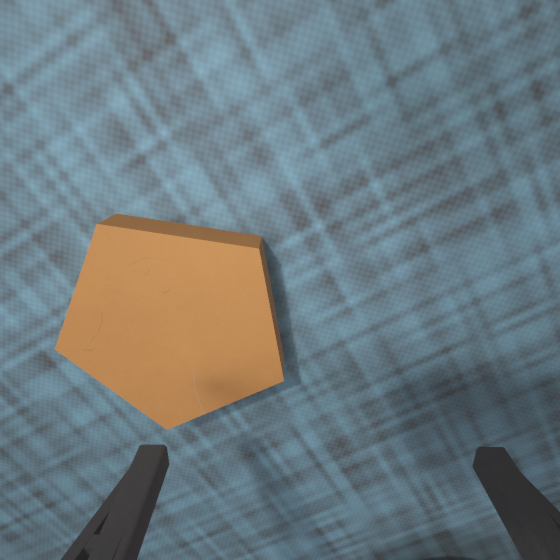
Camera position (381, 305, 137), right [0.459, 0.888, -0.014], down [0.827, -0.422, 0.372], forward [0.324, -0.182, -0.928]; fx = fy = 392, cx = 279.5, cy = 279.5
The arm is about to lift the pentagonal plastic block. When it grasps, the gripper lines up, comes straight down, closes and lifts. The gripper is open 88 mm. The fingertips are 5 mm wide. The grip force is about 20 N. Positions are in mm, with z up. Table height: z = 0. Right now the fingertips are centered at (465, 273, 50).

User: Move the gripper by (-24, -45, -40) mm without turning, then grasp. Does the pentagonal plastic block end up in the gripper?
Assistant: Yes.

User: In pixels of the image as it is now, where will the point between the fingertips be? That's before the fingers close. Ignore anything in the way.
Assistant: (179, 370)

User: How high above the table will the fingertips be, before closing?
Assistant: 10 mm
